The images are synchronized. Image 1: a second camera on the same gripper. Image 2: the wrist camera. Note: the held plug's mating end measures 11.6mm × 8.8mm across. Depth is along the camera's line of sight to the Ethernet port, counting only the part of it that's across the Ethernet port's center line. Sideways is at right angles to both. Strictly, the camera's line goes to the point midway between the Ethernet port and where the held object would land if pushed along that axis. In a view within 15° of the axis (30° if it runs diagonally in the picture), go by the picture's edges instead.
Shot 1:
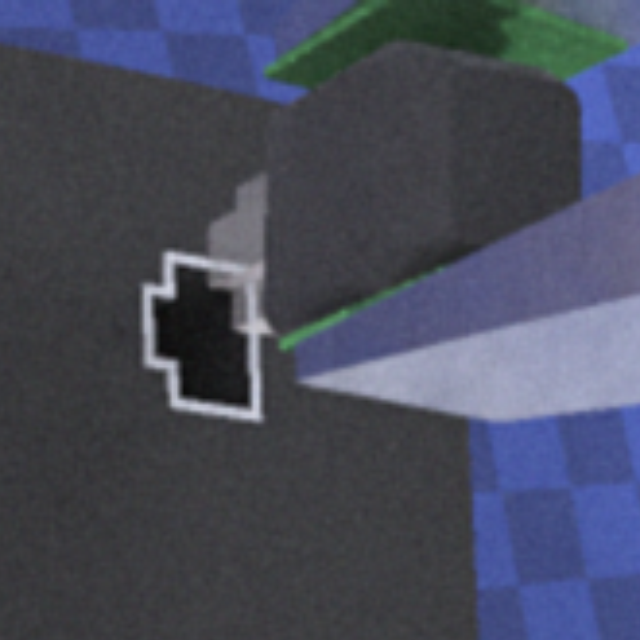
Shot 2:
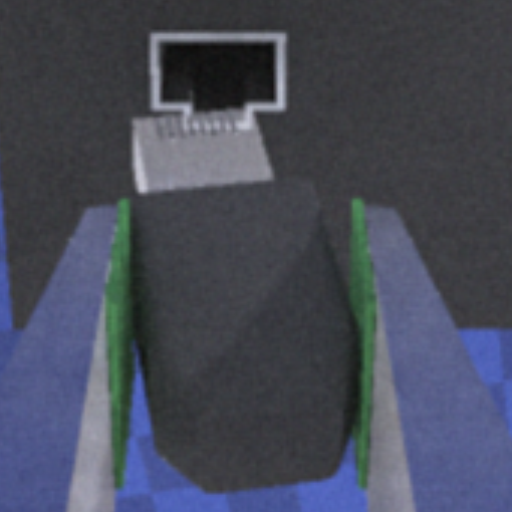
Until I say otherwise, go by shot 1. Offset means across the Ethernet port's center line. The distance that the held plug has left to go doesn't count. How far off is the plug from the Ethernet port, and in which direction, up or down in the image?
3 mm up
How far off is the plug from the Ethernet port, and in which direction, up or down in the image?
3 mm up
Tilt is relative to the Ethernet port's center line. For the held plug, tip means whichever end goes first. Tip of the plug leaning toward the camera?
No
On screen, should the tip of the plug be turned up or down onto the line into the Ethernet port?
down
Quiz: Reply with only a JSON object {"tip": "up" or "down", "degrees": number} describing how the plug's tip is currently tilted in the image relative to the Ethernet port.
{"tip": "up", "degrees": 3}
